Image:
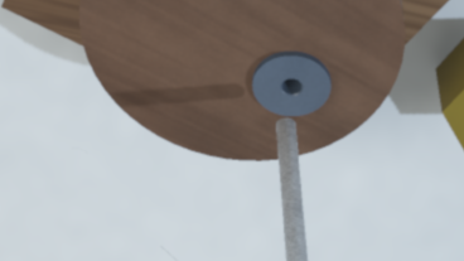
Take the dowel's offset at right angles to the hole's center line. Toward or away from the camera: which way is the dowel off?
Away from the camera
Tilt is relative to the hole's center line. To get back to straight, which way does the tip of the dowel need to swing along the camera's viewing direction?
Away from the camera
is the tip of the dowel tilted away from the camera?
no
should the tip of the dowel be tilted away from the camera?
yes
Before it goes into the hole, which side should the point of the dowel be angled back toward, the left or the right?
It should be angled back toward the right.
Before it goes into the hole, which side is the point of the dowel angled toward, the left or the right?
It's angled toward the left.
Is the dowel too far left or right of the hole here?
left
